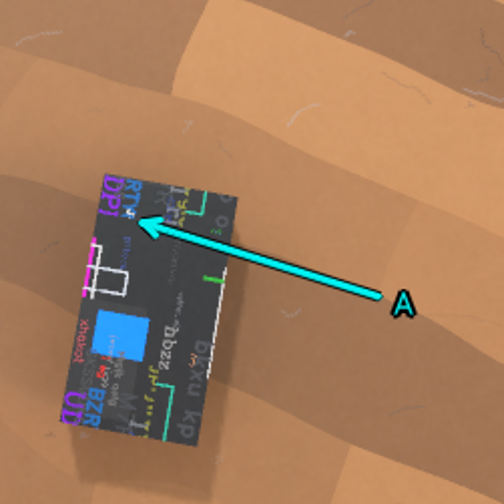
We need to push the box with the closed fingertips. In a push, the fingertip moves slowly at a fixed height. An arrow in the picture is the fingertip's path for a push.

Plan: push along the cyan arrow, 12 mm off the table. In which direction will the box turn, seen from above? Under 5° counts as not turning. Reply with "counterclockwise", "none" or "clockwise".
counterclockwise

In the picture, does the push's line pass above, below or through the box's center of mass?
Above it

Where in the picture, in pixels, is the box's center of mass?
(148, 306)

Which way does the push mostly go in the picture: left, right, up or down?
left

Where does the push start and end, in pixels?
From (378, 296) to (142, 222)
